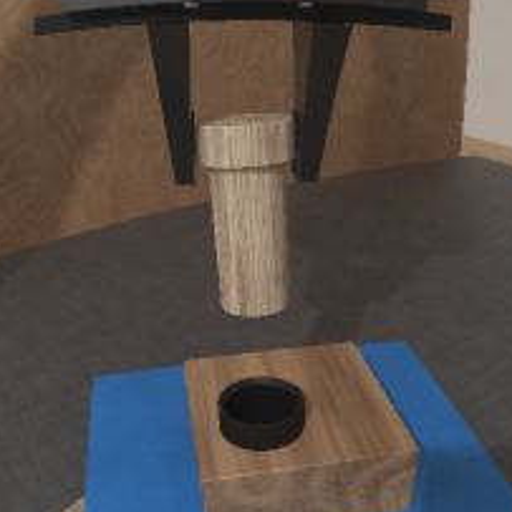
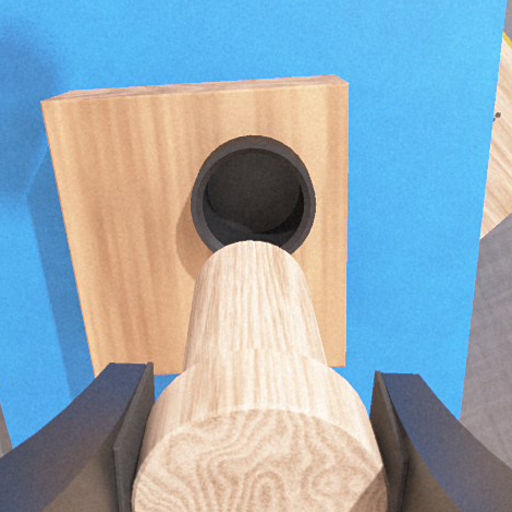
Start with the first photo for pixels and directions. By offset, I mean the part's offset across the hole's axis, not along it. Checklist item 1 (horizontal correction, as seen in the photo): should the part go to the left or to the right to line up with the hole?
Right

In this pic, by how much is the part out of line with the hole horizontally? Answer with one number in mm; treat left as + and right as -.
+0.7 mm

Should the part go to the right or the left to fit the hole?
It should go to the right.

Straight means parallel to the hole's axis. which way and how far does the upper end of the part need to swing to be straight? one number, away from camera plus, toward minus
-1.8°

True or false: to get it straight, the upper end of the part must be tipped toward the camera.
True

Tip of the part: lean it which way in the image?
Left

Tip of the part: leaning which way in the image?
Right

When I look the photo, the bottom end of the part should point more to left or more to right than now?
left

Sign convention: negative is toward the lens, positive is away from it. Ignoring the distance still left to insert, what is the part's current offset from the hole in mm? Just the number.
10.2

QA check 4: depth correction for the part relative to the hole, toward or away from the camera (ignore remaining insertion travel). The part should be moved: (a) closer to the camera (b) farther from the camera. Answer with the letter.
a

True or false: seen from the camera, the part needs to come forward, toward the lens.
True
